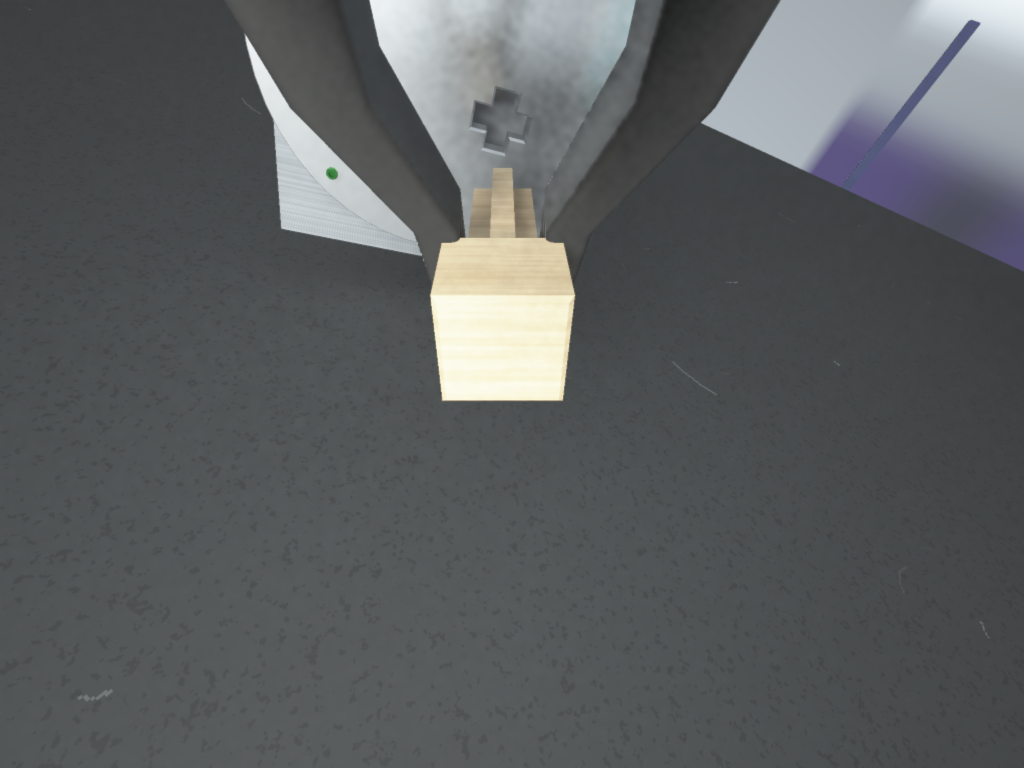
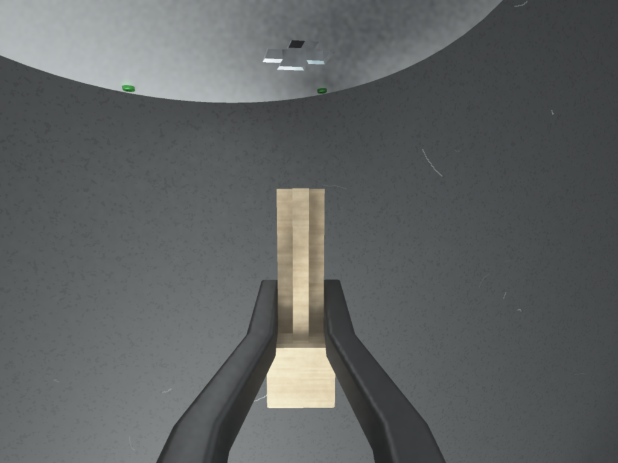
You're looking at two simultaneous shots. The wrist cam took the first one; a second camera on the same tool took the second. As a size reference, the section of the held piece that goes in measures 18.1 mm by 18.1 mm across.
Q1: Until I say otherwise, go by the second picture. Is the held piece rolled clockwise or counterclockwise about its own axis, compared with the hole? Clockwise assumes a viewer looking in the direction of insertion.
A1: Counterclockwise

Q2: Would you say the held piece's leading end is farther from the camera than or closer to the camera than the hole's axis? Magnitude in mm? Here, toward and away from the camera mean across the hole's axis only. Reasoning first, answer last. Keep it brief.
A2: The second picture: leading end at [300, 189], hole at [298, 57]
The first picture: leading end at [502, 197], hole at [500, 122]
Let g be the gap along the axis, d the offset away from the second picture's camera, and s the offset to the right in the second picture
s ≈ -2.2 mm
In the second picture it looks 43.6 mm out along the axis: 0.93 g + 0.36 d = 43.6
In the first picture it looks 20.7 mm out along the axis: 0.3 g + 0.94 d + 0.18 s = 20.7
Solving: g = 43.6 mm, d = 8.5 mm
Final answer: 8.5 mm farther

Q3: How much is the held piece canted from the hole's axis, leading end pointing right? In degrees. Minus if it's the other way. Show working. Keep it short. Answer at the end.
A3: Leading end at [300, 189]
50 mm back along its center line: [300, 313]
If it were straight, that would be at [308, 309]
The difference has a component of 7.9 px left
At about 2.41 px/mm, that's 7.9 / 2.41 = 3.3 mm
Its rear end leans asin(3.3 / 50) = 4° that way, so its leading end points right
Final answer: 4

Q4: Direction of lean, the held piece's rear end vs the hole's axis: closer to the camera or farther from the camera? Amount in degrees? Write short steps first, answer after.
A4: If it were straight, the held piece would be seen about 92° from end-on
It's seen about 87° from end-on
Its rear end leans 92 - 87 = 5° closer to the camera, so its leading end points farther from the camera
Final answer: 5° closer
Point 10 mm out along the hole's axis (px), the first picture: [502, 132]
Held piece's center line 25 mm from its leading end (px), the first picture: [502, 230]
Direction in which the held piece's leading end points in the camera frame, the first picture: [0.00, -0.67, 0.74]
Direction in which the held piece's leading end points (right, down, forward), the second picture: [0.00, -0.99, -0.11]
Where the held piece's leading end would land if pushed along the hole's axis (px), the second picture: [292, 67]
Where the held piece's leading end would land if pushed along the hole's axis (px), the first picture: [495, 147]
